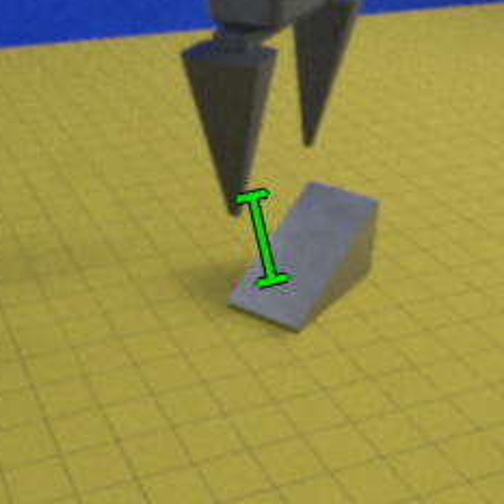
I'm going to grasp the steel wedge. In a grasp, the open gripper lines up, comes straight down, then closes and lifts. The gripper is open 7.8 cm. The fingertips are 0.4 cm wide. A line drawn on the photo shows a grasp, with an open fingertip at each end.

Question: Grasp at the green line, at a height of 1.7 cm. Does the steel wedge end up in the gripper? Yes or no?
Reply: No
